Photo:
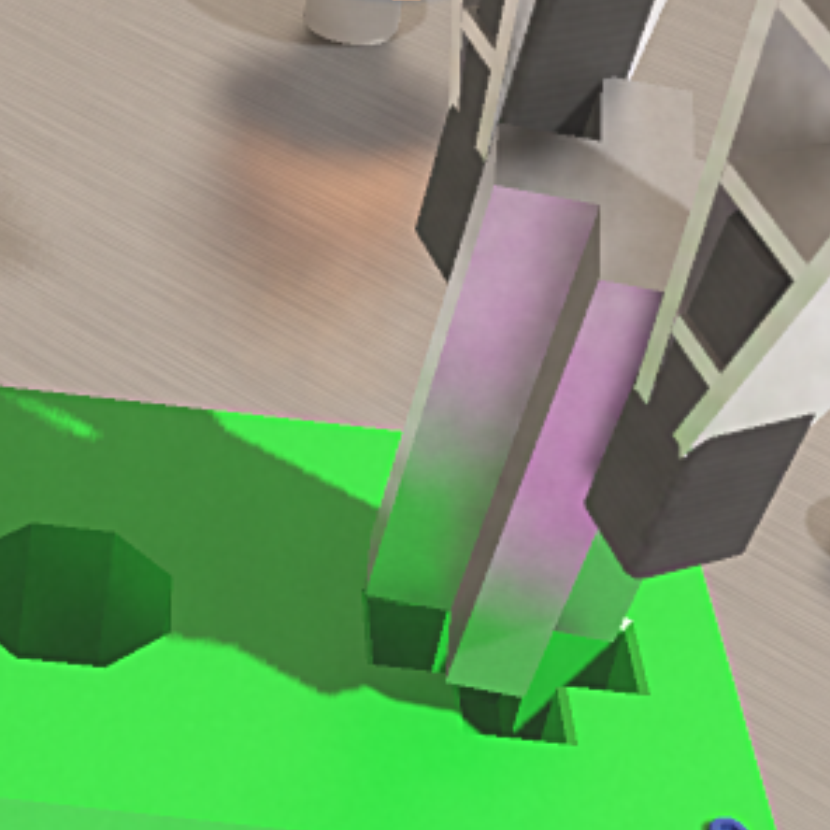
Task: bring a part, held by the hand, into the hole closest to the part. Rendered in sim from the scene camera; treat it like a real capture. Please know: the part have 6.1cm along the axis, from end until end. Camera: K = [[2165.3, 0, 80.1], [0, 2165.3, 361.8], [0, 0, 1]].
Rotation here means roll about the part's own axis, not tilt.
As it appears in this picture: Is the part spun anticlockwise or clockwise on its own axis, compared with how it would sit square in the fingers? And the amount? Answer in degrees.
clockwise, 29.1°
